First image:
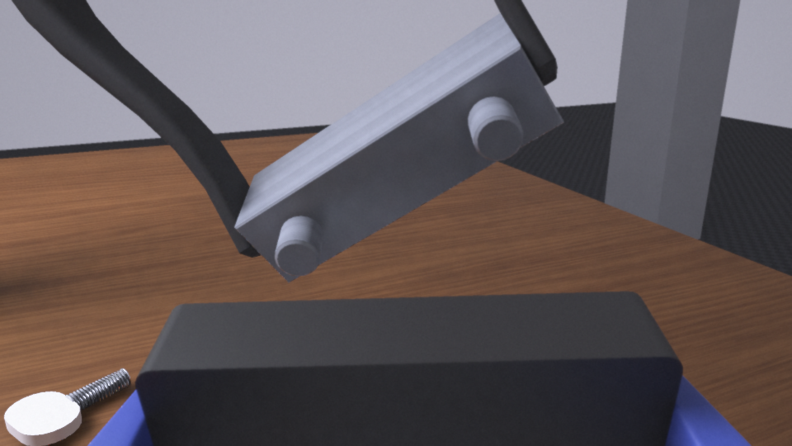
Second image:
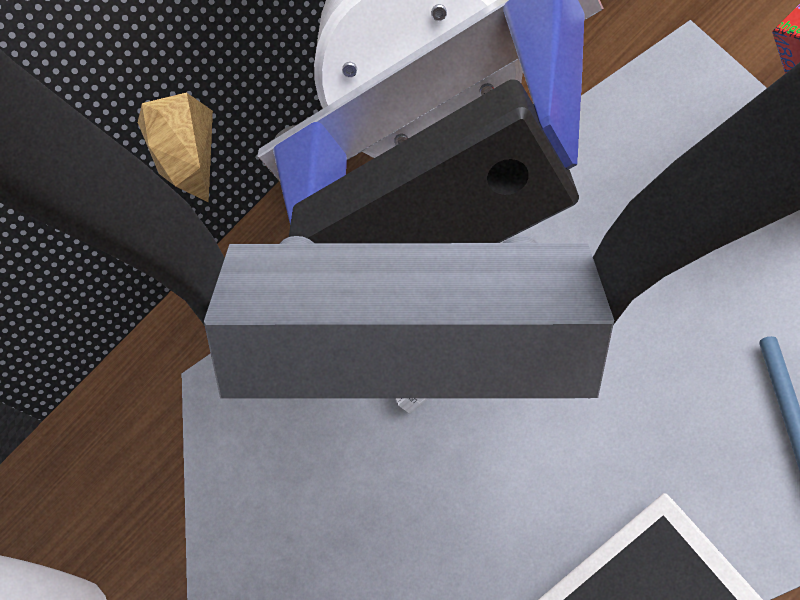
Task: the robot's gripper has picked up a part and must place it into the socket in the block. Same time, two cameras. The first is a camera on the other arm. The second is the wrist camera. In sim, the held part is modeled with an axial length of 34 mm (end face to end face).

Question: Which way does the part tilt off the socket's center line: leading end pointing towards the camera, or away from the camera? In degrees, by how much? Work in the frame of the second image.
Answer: 4° away

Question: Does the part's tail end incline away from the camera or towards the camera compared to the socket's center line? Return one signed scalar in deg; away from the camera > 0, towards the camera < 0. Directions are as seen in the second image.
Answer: -4

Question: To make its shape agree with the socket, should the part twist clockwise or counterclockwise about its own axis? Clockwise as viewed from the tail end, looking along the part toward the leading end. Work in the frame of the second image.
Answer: Counterclockwise

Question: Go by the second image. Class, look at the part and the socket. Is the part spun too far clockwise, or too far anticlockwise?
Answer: clockwise

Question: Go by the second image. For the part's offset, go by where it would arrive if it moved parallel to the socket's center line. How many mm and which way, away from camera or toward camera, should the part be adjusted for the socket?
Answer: 13.2 mm away from the camera.

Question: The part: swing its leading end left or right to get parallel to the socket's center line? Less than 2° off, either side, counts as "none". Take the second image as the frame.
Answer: none

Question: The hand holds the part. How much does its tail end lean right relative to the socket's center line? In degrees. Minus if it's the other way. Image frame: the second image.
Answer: -1
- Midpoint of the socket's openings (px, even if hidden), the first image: [410, 363]
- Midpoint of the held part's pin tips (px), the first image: [392, 203]
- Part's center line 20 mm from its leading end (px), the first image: [391, 156]
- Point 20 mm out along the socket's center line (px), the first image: [408, 291]
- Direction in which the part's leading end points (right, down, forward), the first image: [0.02, 0.53, -0.85]
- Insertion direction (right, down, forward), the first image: [0.00, 0.47, -0.88]
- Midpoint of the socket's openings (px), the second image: [425, 221]
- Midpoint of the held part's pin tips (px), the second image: [408, 252]
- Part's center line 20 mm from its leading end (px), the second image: [408, 311]
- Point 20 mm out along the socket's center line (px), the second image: [430, 272]
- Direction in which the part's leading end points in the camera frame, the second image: [0.01, -0.61, 0.79]
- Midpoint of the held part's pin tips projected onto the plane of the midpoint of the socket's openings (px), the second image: [404, 176]
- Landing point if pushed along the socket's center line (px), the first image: [391, 291]
